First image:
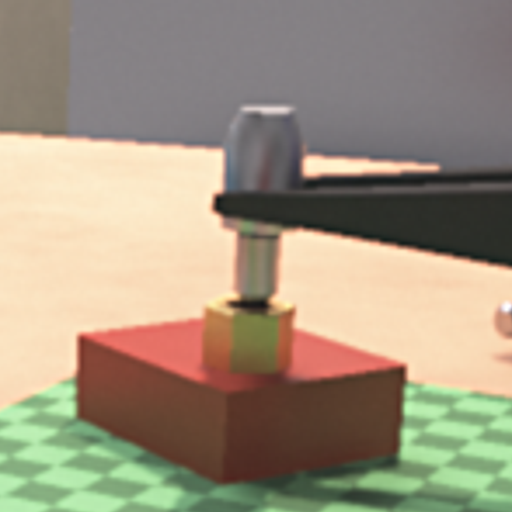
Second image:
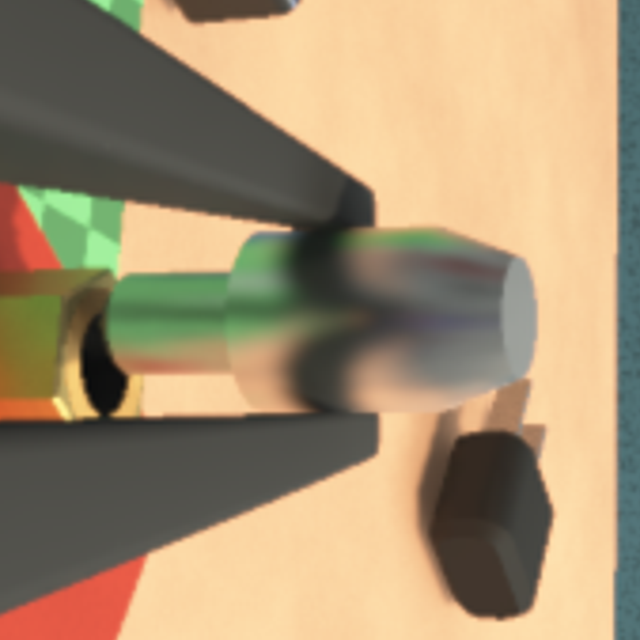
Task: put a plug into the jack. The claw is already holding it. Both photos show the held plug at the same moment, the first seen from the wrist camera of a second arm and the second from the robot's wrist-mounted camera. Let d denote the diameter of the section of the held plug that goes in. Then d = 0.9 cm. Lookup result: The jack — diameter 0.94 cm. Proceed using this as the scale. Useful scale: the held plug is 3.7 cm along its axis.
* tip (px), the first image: [255, 298]
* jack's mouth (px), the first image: [250, 304]
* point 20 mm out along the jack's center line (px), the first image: [256, 205]
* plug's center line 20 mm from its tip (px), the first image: [261, 197]
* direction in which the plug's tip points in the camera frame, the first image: [-0.01, 0.97, 0.25]
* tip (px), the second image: [118, 323]
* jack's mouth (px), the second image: [105, 364]
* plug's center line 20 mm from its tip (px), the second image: [329, 320]
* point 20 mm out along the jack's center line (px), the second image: [312, 359]
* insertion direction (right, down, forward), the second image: [-0.95, 0.03, 0.31]
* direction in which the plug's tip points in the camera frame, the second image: [-0.95, 0.02, 0.32]
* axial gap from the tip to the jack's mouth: 2.2 mm
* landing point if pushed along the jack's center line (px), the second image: [96, 324]
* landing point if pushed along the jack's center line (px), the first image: [254, 308]

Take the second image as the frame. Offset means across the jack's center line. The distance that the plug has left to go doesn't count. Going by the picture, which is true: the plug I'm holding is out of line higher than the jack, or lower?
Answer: higher

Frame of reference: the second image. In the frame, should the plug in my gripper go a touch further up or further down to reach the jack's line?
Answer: down

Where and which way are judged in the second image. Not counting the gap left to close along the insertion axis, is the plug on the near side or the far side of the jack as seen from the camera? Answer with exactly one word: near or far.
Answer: near
